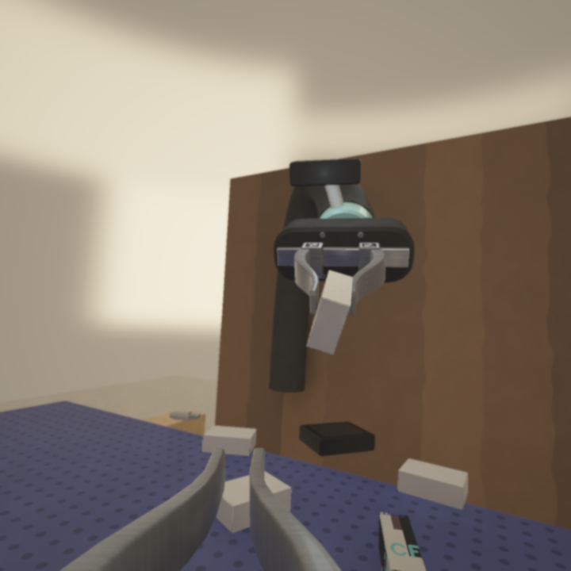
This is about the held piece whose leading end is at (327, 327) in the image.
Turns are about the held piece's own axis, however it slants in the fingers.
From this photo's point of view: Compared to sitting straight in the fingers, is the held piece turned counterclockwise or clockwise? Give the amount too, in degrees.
Clockwise, 16.9°
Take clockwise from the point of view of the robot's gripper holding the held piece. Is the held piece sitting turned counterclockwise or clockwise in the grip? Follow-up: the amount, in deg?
Counterclockwise, 16.9°
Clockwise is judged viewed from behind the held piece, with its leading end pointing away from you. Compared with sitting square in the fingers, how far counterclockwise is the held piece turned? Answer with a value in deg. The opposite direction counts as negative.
16.9
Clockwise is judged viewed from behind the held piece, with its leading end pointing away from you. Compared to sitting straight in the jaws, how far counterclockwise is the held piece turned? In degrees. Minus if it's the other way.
16.9
